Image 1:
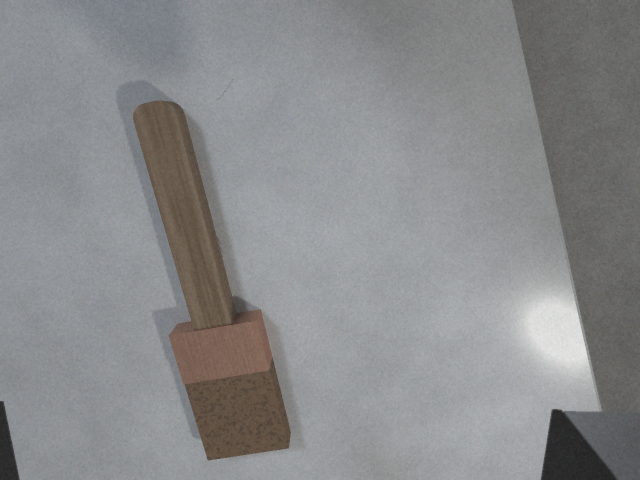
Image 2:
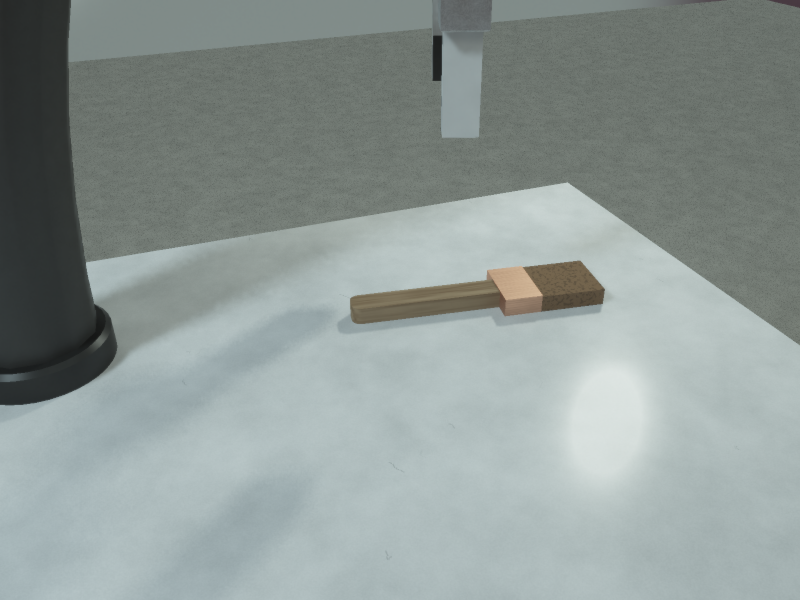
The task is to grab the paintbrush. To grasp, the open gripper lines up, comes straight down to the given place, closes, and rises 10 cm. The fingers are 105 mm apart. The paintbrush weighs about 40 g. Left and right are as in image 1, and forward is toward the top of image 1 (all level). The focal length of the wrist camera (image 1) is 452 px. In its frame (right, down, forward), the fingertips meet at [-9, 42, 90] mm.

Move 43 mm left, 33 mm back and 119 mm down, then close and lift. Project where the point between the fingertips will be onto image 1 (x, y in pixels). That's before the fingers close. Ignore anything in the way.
[215, 328]

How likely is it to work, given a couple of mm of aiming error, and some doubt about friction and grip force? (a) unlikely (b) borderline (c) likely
c

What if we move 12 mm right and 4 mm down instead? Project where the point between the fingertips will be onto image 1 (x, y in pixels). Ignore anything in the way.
[338, 437]

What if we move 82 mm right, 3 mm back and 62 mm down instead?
[544, 328]

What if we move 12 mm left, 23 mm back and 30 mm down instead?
[246, 443]
